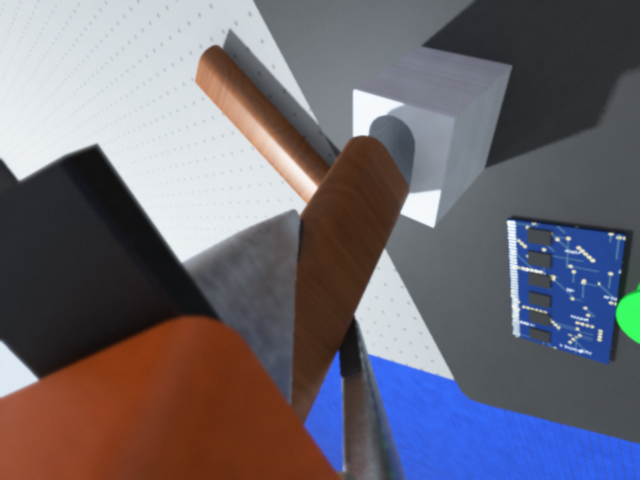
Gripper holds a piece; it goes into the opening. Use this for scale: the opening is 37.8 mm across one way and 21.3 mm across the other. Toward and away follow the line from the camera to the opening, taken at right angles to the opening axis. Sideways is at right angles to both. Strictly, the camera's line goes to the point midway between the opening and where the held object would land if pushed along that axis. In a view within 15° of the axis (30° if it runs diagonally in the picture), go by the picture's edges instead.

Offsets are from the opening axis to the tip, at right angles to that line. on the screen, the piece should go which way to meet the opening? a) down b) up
b
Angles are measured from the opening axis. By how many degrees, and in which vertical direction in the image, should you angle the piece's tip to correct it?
14° down
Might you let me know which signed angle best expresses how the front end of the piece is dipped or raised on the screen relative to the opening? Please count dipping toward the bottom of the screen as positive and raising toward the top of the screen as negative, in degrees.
-14°
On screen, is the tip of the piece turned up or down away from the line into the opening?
up
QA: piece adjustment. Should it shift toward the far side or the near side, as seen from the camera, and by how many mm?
Near side, 1.0 mm
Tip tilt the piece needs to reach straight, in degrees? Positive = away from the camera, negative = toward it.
-4°
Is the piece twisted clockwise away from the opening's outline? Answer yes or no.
No
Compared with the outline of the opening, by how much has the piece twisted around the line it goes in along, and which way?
Anticlockwise, 31°.
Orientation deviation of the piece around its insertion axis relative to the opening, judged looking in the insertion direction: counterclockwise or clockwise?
counterclockwise
